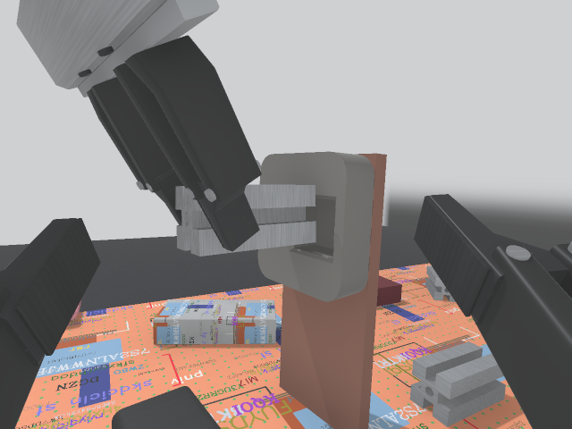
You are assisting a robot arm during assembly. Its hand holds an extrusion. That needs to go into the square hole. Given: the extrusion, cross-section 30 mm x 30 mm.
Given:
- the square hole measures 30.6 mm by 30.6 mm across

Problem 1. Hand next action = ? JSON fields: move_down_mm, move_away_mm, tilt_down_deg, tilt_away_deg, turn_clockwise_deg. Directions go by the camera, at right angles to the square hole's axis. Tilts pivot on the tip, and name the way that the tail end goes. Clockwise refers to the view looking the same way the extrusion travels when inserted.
{"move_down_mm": 7.8, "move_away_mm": -6.5, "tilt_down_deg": 0, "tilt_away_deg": -5, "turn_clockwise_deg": 4}
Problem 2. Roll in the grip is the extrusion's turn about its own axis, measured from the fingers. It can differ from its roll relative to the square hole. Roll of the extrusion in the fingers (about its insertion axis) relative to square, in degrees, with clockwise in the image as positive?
-4°
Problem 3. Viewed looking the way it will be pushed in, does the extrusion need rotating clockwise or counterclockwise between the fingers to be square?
clockwise
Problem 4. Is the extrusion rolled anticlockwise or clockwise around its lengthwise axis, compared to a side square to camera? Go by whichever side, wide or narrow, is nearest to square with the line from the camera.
Clockwise
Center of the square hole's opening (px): [310, 225]
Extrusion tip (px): [298, 212]
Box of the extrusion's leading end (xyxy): [282, 184, 316, 242]
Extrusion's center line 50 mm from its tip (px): [214, 217]
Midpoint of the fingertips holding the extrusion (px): [219, 232]
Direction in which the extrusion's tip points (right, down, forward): [0.82, -0.05, 0.58]
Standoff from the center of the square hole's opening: 2.5 mm
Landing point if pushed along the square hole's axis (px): [301, 212]
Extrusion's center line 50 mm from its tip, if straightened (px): [218, 217]
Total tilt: 5 degrees
